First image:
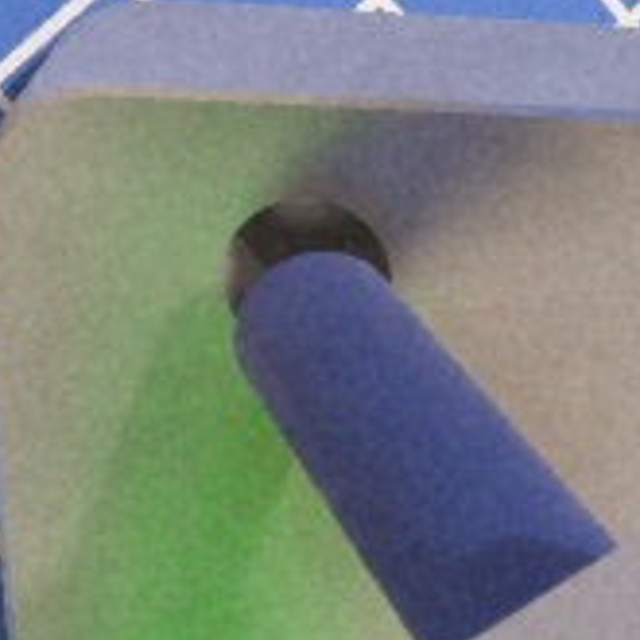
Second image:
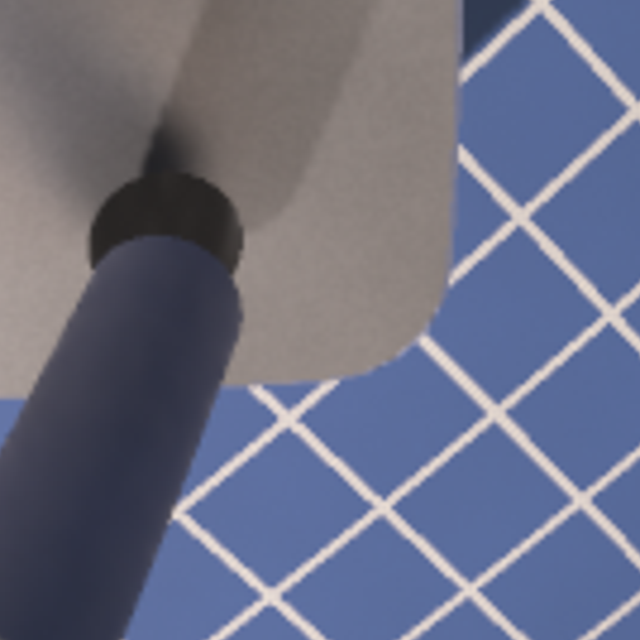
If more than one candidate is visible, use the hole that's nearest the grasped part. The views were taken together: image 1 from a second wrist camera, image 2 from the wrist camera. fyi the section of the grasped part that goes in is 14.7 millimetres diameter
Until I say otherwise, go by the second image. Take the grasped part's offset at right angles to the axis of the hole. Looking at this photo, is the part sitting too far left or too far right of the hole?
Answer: It's sitting too far left.
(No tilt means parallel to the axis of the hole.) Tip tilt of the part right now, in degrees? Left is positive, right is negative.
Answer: -16.2°
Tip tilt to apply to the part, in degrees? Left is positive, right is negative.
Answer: +16.2°
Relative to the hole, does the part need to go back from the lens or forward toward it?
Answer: Back from the lens, 0.6 mm.
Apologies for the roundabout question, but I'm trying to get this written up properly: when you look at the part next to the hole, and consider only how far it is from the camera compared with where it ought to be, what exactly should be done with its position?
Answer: Move it farther from the camera
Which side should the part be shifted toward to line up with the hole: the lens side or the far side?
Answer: the far side
